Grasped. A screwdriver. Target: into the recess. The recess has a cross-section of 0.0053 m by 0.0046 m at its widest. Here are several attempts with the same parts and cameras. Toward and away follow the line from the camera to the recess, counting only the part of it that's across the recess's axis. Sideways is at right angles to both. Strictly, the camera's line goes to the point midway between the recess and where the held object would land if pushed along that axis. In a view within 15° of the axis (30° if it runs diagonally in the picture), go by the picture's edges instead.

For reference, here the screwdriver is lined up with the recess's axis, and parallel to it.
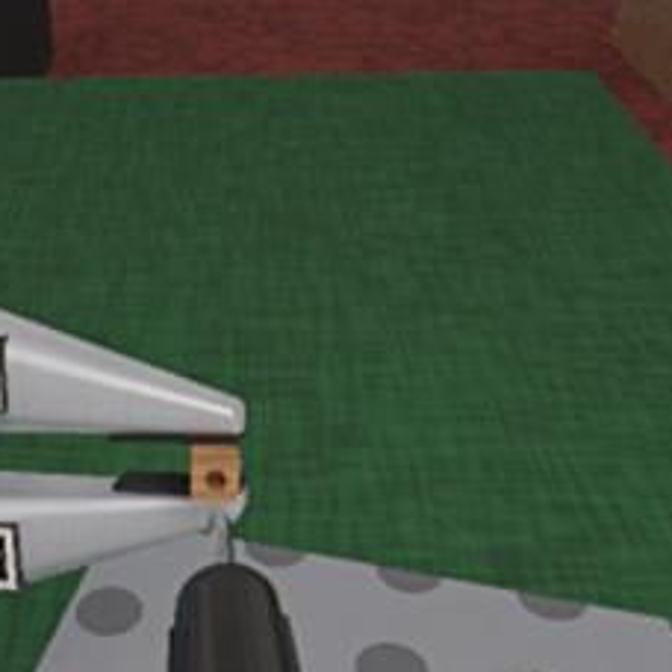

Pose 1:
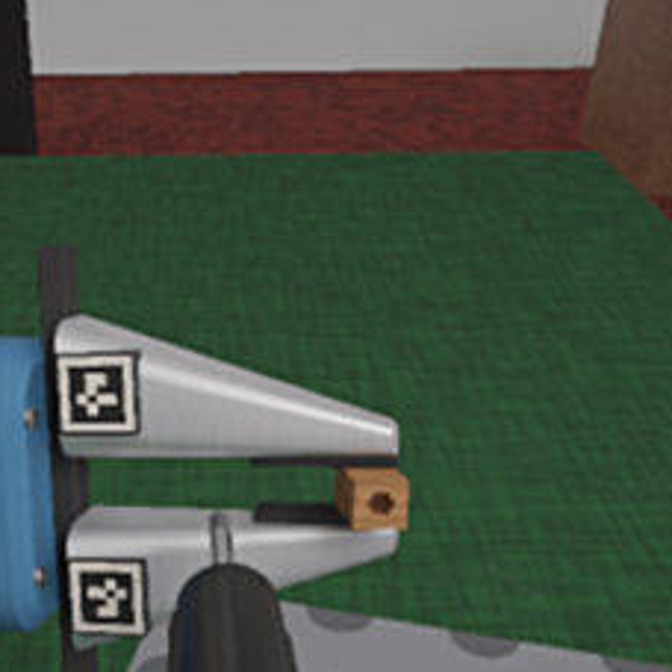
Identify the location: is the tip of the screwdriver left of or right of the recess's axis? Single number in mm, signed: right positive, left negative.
-28.7

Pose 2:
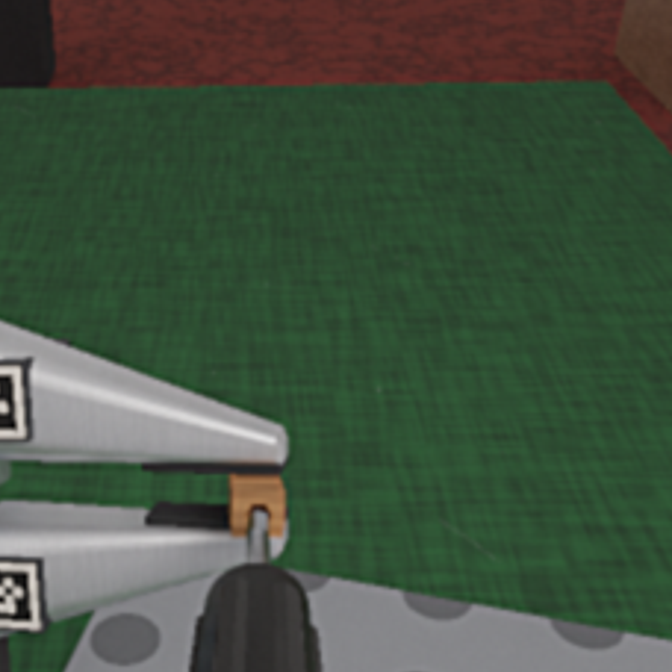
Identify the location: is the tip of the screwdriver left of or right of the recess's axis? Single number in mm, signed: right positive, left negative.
-0.1
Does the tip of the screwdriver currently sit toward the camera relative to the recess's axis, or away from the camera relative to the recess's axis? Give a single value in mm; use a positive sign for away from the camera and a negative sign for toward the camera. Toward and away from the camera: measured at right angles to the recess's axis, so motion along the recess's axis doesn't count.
-1.4

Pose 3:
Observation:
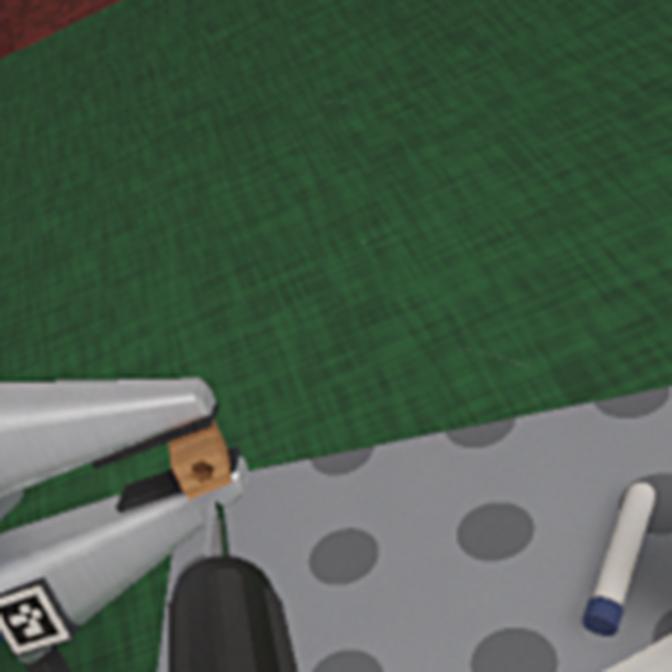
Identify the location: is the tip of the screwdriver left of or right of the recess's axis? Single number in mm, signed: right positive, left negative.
+1.2
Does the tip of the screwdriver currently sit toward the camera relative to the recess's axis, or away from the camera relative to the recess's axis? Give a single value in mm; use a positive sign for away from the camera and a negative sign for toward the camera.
-0.1

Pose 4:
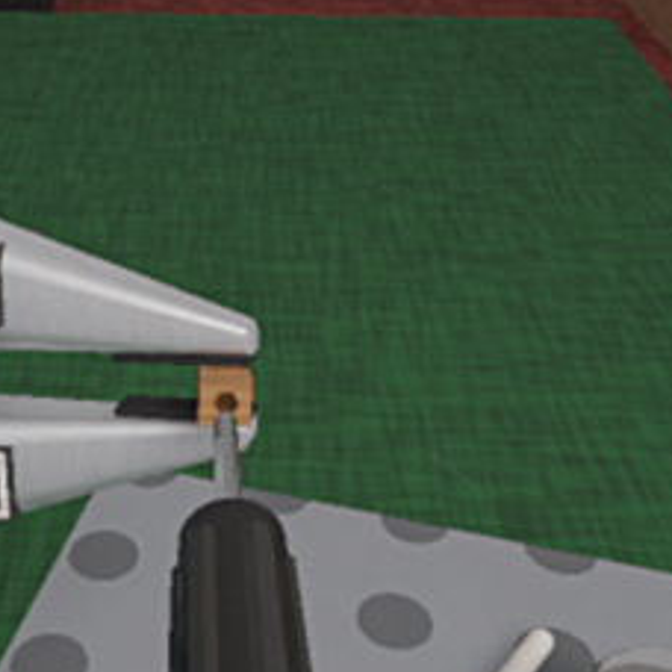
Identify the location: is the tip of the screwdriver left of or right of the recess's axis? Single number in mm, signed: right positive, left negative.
-0.5
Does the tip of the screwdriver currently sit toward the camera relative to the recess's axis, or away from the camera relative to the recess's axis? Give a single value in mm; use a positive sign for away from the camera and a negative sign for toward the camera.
-1.4
